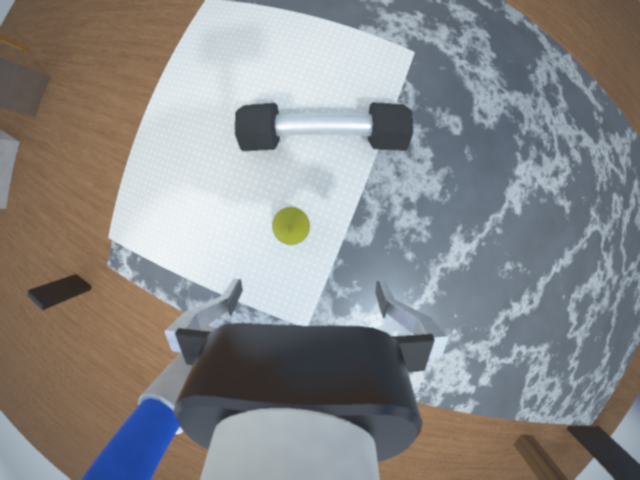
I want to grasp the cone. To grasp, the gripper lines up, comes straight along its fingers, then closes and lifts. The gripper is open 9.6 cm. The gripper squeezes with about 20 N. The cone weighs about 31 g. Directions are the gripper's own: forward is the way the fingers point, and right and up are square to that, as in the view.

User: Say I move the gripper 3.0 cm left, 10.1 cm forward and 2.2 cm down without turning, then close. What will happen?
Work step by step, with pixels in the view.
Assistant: Open fingertips: (242, 253) and (330, 254)
Their height above the table: 2.5 cm
Way in: clear.
Between the pads: nothing. They close 1.1 cm to the side of it.
Answer: The fingers miss it, and close on air.

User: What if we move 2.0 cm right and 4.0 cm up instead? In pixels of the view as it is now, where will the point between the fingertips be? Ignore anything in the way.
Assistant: (337, 233)

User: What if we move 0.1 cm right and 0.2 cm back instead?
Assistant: (309, 287)

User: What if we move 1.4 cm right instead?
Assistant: (327, 286)

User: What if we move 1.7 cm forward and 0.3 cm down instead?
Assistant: (309, 277)
